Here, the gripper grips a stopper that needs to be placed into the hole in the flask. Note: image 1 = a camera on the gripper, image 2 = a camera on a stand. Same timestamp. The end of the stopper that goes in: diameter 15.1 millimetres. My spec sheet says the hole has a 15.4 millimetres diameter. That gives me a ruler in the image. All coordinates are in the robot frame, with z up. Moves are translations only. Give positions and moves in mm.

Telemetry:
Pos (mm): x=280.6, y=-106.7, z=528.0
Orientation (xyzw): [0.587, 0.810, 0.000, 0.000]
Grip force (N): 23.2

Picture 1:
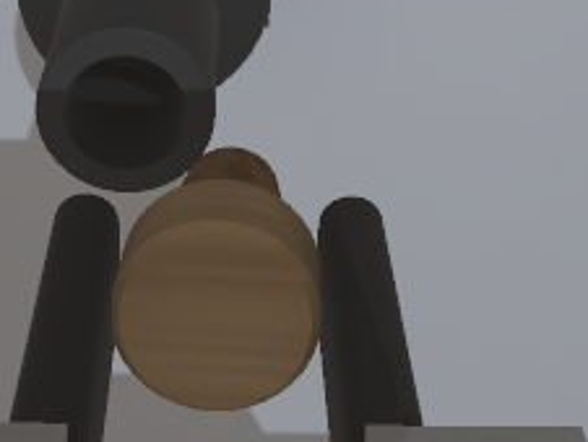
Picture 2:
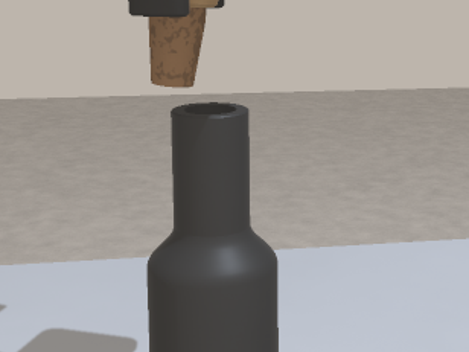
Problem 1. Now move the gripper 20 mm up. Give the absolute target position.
x=280.6, y=-106.7, z=548.0
